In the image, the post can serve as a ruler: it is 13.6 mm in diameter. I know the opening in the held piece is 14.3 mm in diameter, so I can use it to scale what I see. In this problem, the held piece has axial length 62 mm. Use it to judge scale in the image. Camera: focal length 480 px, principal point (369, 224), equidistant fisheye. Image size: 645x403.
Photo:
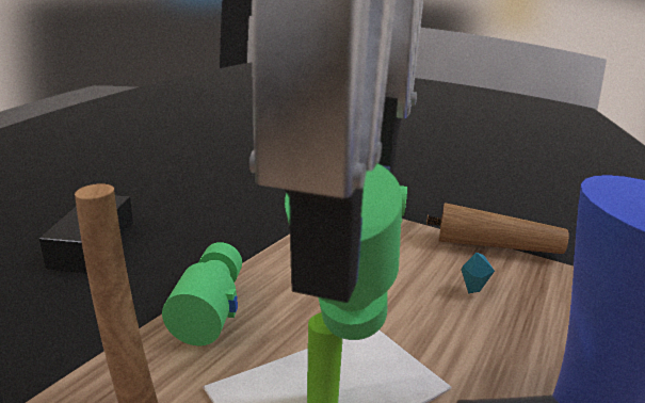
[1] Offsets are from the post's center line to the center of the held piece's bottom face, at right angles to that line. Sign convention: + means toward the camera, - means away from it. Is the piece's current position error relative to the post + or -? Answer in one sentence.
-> The error is +.
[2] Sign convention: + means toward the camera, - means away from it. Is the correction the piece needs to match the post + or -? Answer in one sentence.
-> The correction is -.
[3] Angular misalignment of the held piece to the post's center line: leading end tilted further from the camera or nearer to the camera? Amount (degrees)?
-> Further, 26°
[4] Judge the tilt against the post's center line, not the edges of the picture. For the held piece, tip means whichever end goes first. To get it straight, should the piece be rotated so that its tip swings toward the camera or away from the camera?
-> Toward the camera
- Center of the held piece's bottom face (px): (354, 311)
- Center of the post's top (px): (326, 319)
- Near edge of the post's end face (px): (325, 326)
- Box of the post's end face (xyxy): [313, 311, 338, 326]
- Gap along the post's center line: 6.1 mm
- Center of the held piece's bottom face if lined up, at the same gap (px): (327, 305)
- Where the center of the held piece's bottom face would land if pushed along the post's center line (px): (353, 324)
